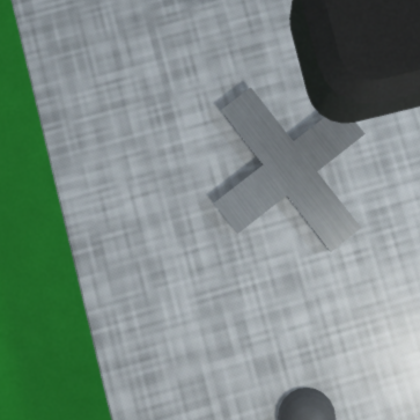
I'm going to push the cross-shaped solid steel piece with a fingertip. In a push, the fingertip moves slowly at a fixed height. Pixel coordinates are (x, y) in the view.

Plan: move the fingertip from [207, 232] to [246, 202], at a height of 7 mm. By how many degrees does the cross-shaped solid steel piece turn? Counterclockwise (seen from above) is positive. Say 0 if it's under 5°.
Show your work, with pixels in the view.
In the view, it goes mostly right.
The center of mass is at [289, 168].
The push's line passes through the center of mass.
Pushing right, through the center of mass, slides it with almost no turn.
Answer: 0
